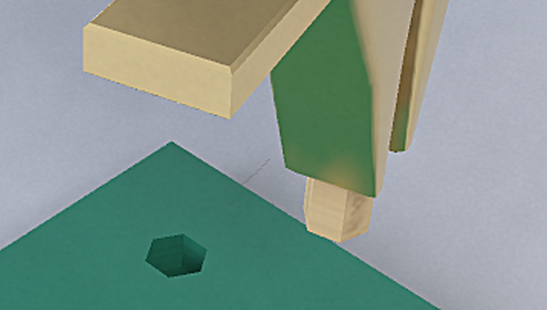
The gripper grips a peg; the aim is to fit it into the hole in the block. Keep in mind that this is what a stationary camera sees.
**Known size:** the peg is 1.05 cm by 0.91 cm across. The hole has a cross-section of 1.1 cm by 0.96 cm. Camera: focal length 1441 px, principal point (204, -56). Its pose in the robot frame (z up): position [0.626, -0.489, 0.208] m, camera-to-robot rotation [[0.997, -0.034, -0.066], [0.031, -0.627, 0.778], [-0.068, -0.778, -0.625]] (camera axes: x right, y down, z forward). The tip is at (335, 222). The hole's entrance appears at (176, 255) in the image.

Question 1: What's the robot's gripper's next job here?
Turn the peg 15° clockwise, as seen from its rear end. Shift the peg 0.0245 m left and 0.0170 m away from the camera. Then push it straight in.
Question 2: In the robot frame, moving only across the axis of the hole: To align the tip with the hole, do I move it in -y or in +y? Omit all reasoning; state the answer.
+y
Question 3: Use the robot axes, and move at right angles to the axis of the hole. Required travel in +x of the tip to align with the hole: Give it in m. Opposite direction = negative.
-0.0234
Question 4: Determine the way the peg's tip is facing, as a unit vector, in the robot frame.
[-0.12, -0.16, -0.98]
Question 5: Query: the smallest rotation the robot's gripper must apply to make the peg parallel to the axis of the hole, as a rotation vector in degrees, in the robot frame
[1, 0, 0]
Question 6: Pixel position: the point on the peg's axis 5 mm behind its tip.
(338, 196)
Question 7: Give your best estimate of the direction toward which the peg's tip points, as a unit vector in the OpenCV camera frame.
[-0.06, 0.87, 0.49]
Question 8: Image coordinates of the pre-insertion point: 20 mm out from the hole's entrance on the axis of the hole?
(182, 163)
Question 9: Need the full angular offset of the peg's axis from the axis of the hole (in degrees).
1
